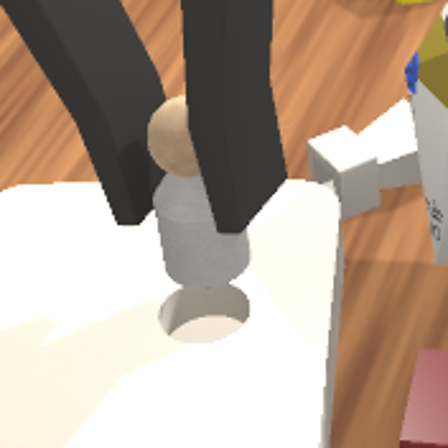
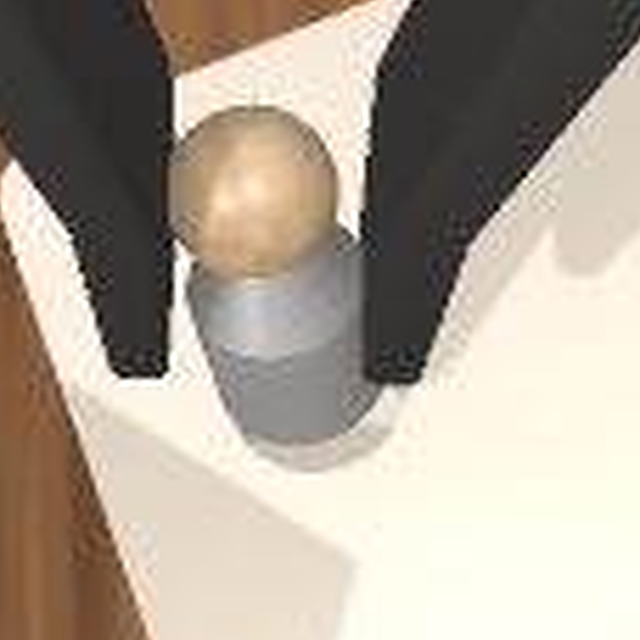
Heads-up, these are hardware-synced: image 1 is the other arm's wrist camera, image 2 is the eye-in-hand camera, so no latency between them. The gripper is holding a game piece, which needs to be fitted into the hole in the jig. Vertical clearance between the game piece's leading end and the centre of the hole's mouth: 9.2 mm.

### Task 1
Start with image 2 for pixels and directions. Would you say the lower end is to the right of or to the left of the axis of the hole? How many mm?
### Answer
left, 0.9 mm
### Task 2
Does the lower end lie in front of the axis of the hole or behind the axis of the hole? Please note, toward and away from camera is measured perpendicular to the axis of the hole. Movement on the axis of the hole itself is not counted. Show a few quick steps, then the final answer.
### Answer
Image 2: lower end at (302, 374), hole at (318, 396)
Image 1: lower end at (208, 262), hole at (204, 311)
Let g be the gap along the axis, d the offset away from image 2's camera, and s the offset to the right in image 2
s ≈ -0.9 mm
In image 2 it looks 2.4 mm out along the axis: 0.54 g + 0.84 d = 2.4
In image 1 it looks 8.6 mm out along the axis: 0.75 g - 0.63 d + 0.21 s = 8.6
Solving: g = 9.2 mm, d = -3.0 mm
=> in front
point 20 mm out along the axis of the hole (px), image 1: (192, 226)
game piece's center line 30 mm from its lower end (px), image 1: (186, 126)
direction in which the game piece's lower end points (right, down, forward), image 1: [0.07, 0.85, 0.53]
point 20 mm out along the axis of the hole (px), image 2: (283, 280)
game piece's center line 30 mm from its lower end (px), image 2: (247, 176)
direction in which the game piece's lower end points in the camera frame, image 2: [0.18, 0.59, 0.79]
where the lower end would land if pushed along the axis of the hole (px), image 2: (318, 424)
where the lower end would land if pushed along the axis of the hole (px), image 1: (213, 300)
